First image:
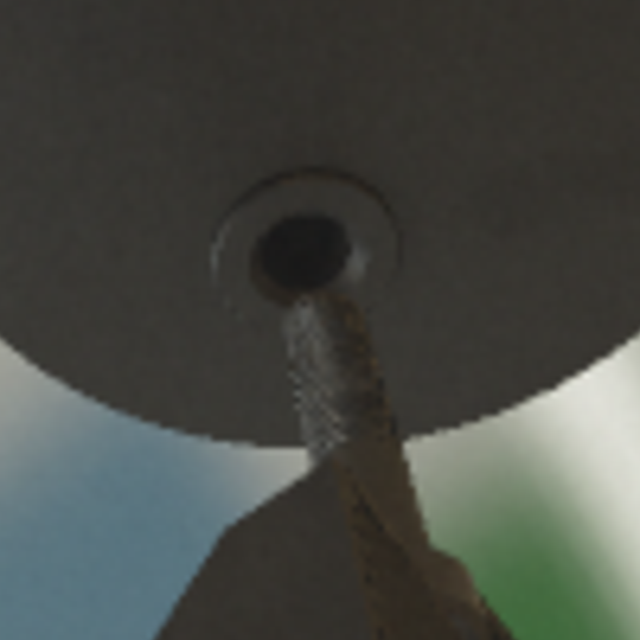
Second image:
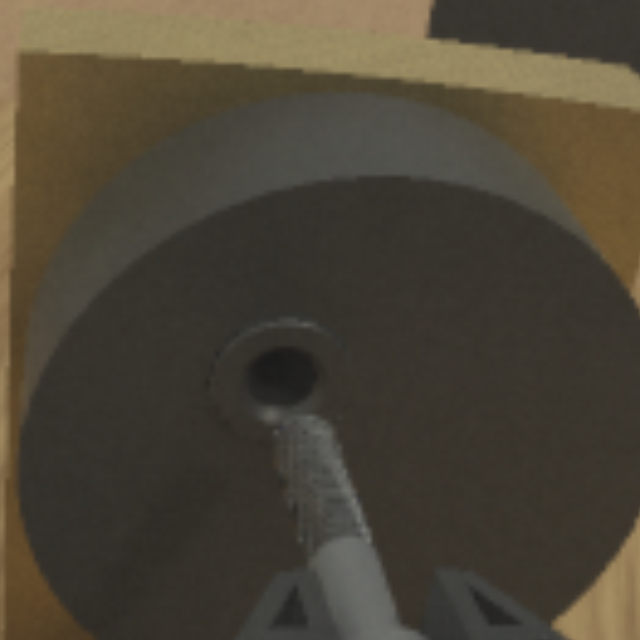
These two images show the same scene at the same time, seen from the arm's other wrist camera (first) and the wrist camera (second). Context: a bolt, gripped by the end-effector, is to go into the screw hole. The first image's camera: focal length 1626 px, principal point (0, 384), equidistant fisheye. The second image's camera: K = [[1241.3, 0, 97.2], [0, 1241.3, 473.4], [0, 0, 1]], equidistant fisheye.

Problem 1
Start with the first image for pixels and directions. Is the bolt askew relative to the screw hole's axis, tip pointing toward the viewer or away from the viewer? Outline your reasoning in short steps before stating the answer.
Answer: If it were straight, the bolt would be seen about 37° from end-on
It's seen about 34° from end-on
Its back end leans 37 - 34 = 3° toward the viewer, so its tip points away from the viewer
=> Away
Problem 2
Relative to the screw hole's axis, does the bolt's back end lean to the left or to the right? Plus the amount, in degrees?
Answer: 1 degree left
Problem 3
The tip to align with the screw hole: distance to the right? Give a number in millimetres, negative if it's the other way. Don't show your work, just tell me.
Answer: 0.4
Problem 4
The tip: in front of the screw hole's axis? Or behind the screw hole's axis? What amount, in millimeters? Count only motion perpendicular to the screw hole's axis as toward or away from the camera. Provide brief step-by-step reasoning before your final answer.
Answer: The first image: tip at (323, 326), screw hole at (308, 260)
The second image: tip at (303, 440), screw hole at (283, 385)
Let g be the gap along the axis, d the offset away from the first image's camera, and s the offset to the right in the first image
s ≈ -0.4 mm
In the first image it looks 6.2 mm out along the axis: 0.57 g + 0.82 d = 6.2
In the second image it looks 7.0 mm out along the axis: 0.57 g - 0.55 d + 0.61 s = 7.0
Solving: g = 12.0 mm, d = -0.8 mm
=> 0.8 mm in front
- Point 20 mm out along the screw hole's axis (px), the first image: (344, 384)
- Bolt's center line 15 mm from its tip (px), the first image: (348, 422)
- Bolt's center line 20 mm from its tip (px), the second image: (338, 550)
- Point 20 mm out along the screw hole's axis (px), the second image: (305, 481)
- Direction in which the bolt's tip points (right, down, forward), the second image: [-0.06, -0.62, 0.78]
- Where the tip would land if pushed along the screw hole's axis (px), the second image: (290, 385)
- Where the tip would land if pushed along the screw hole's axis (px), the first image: (302, 255)
